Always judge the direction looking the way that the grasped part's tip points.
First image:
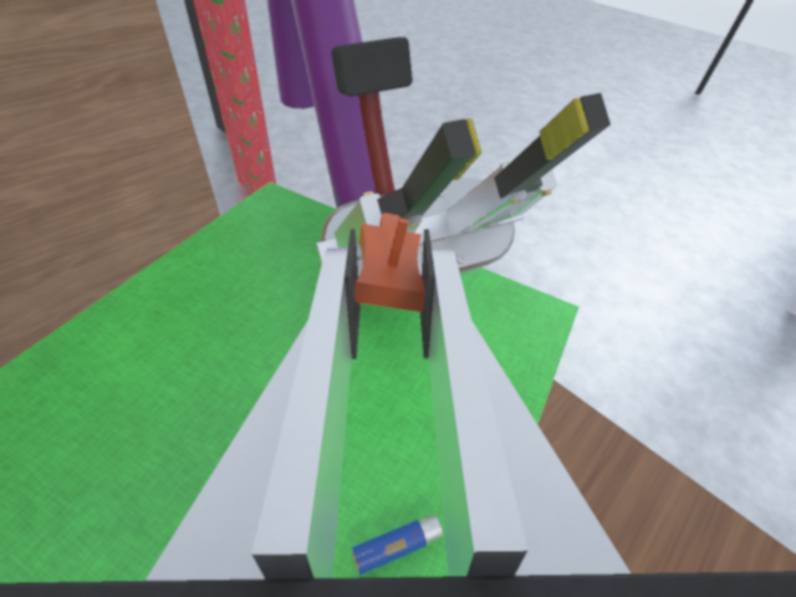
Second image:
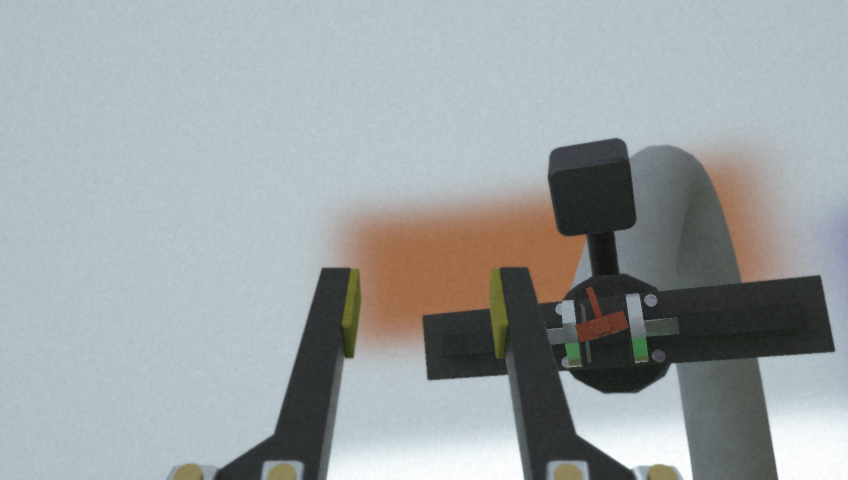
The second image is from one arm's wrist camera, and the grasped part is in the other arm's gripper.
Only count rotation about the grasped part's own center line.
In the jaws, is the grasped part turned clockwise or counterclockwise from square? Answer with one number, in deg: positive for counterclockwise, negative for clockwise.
-12

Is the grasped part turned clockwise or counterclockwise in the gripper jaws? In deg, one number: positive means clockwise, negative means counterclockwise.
12
